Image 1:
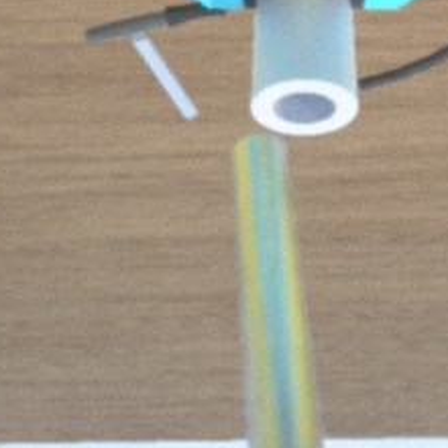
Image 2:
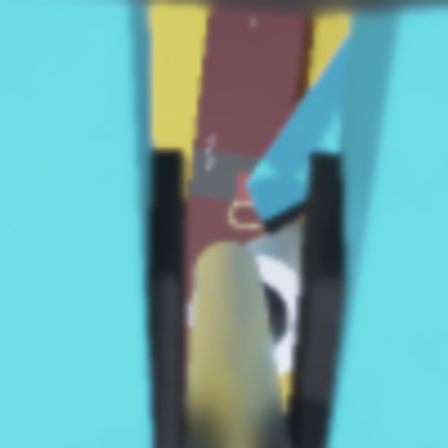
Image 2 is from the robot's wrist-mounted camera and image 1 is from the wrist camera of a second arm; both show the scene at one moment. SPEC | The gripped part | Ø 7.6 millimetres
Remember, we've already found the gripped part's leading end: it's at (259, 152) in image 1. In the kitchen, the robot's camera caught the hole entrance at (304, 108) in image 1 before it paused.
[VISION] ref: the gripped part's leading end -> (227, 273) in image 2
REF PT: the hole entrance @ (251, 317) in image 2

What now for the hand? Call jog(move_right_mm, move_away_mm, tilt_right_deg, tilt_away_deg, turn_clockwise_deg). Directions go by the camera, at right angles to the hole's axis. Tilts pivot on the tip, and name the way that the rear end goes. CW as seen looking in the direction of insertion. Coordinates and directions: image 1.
jog(6.3, 2.5, -6, 14, 0)
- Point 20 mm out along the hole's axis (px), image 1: (305, 245)
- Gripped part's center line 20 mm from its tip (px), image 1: (271, 286)
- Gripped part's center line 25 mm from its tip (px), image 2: (229, 309)
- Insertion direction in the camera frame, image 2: [0.25, -0.23, 0.94]
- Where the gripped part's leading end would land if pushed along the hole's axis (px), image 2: (244, 262)
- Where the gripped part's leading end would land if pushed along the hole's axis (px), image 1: (260, 99)
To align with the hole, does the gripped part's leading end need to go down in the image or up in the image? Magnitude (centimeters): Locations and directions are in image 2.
0.67 cm down
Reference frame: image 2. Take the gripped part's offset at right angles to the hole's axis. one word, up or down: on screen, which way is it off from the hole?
up
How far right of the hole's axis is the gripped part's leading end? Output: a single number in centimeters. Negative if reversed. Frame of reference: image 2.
-0.09
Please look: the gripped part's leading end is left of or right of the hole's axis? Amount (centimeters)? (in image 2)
0.09 cm left
